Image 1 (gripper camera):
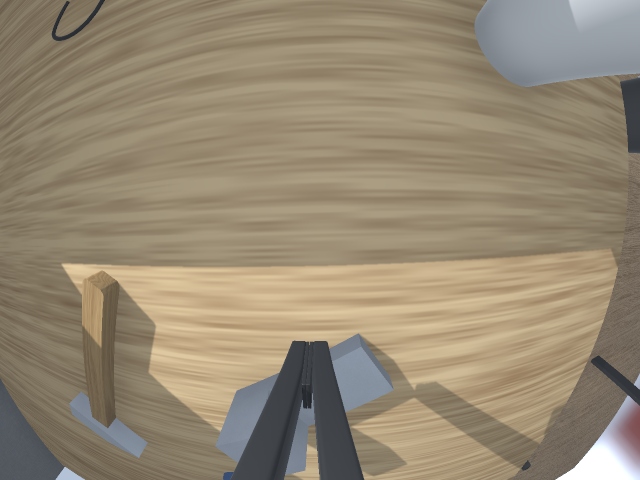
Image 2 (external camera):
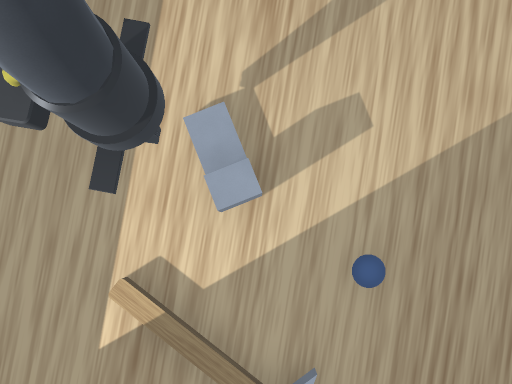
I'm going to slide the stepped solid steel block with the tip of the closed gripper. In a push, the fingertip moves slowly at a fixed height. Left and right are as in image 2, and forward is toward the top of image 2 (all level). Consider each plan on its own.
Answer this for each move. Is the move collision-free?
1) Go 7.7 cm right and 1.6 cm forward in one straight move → Yes
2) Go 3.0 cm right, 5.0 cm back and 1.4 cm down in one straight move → Yes
